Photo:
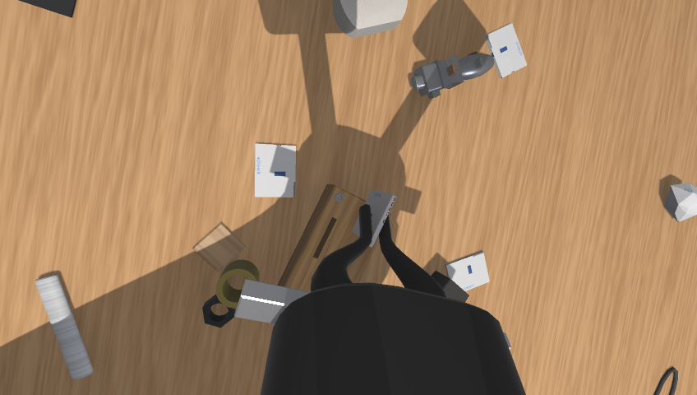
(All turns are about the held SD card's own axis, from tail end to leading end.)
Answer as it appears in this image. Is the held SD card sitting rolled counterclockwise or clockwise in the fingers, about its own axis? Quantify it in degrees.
Clockwise, 9 deg
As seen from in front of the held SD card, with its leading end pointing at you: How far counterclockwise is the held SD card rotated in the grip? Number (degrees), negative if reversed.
+9
